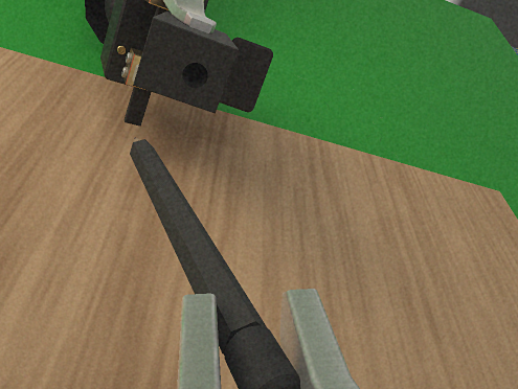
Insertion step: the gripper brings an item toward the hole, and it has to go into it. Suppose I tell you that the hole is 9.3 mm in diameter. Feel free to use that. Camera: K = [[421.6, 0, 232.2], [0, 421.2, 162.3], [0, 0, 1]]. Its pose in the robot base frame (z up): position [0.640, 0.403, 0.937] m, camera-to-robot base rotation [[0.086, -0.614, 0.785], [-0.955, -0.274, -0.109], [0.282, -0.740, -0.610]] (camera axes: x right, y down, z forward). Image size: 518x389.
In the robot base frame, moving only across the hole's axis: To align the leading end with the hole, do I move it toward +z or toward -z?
+z

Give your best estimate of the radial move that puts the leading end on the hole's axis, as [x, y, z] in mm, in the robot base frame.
[9.3, -15.0, 24.4]

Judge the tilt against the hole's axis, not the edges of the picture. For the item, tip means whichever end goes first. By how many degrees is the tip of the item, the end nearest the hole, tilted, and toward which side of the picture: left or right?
17° to the left

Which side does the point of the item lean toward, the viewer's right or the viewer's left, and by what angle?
The viewer's left, 17°

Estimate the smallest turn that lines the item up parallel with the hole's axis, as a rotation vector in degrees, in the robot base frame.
[-5, -4, -16]

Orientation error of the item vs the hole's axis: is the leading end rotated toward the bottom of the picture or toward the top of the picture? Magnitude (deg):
1 deg up

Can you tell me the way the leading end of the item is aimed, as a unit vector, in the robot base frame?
[0.86, 0.36, -0.36]

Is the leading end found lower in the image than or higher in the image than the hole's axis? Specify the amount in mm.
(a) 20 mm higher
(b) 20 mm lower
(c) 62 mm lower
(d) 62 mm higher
b

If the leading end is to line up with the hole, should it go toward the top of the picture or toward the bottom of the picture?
up

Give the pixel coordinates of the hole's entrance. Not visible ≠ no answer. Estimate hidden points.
(195, 75)

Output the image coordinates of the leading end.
(135, 138)

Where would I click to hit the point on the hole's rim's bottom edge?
(195, 88)

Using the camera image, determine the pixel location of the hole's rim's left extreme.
(182, 75)

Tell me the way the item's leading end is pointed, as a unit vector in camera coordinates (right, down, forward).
[-0.37, -0.36, 0.86]

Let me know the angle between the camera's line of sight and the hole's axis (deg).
10

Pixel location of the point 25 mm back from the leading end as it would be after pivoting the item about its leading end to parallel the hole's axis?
(123, 164)

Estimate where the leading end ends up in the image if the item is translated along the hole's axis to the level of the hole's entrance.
(138, 130)
